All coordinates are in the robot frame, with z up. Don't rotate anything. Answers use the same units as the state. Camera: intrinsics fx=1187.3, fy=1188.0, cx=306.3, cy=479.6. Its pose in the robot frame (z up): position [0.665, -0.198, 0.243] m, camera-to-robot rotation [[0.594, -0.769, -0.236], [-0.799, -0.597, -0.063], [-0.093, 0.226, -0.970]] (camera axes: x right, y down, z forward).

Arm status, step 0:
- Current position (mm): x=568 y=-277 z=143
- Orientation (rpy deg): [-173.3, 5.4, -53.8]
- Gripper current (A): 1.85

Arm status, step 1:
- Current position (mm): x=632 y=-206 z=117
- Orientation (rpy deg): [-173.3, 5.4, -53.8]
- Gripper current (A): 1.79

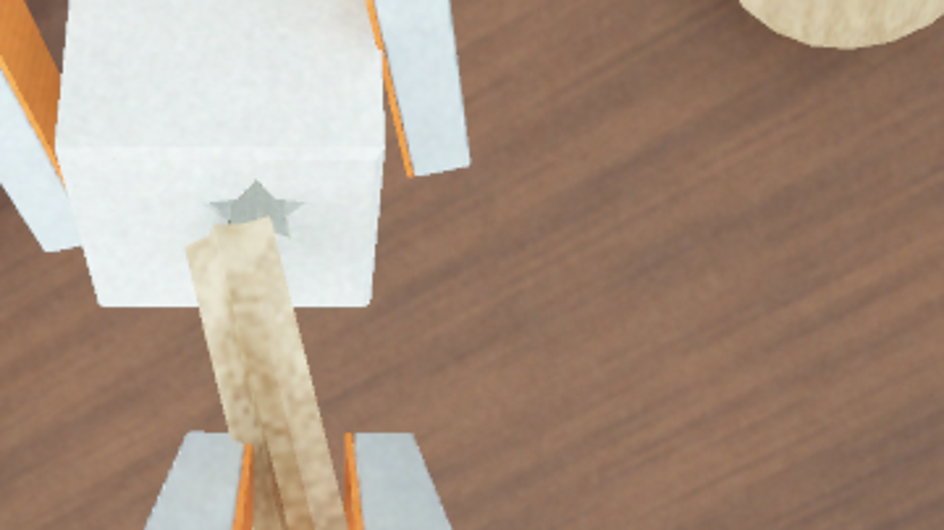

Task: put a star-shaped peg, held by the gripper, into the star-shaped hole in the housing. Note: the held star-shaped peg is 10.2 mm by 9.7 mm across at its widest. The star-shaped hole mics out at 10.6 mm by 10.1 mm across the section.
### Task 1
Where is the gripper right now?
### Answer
x=632 y=-206 z=117
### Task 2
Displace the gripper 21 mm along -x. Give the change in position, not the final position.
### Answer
x=-21 y=0 z=0
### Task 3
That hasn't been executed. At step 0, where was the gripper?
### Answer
x=568 y=-277 z=143
